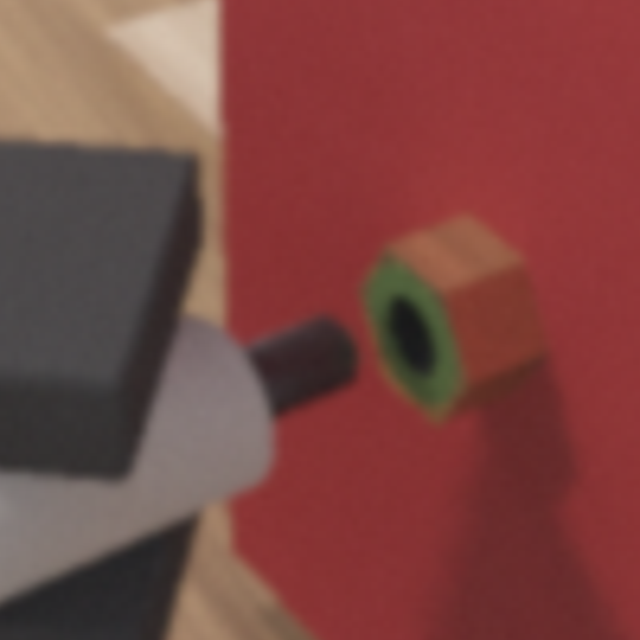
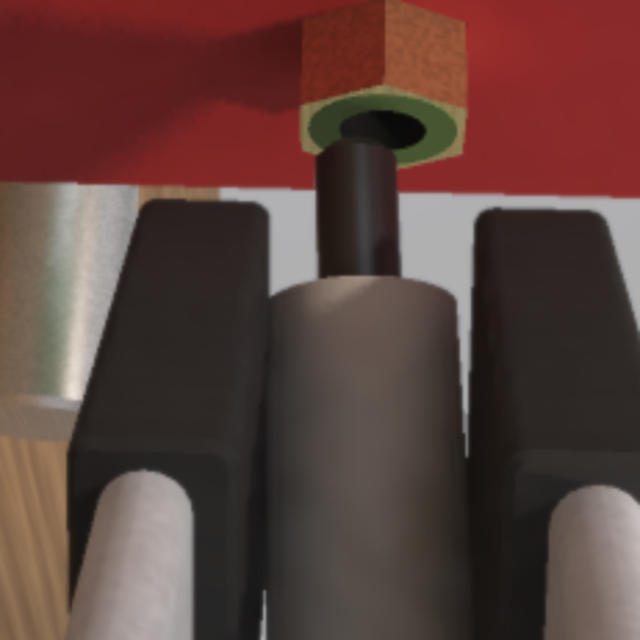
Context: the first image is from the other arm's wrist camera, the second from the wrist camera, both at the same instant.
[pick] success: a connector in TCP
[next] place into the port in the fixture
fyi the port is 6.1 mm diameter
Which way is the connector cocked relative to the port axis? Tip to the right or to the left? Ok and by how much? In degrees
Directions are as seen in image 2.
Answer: 2.8° left
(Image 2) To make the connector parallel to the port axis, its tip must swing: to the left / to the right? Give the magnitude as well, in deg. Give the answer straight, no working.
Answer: 2.8° right
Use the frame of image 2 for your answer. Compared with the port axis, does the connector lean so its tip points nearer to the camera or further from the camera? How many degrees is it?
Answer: 4.9° nearer
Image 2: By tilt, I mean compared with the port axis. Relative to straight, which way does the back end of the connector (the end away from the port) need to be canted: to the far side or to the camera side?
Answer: Camera side
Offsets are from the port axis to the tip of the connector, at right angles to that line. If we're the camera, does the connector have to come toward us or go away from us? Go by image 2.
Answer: away from us
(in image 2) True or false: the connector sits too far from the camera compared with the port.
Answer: False
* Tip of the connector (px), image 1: (343, 347)
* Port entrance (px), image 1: (412, 336)
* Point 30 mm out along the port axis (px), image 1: (29, 490)
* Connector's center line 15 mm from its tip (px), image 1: (168, 422)
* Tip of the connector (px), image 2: (355, 148)
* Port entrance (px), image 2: (382, 130)
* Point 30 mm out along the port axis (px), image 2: (377, 568)
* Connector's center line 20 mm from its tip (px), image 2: (365, 447)
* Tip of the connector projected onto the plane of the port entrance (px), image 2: (356, 105)
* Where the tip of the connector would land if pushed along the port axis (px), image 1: (382, 331)
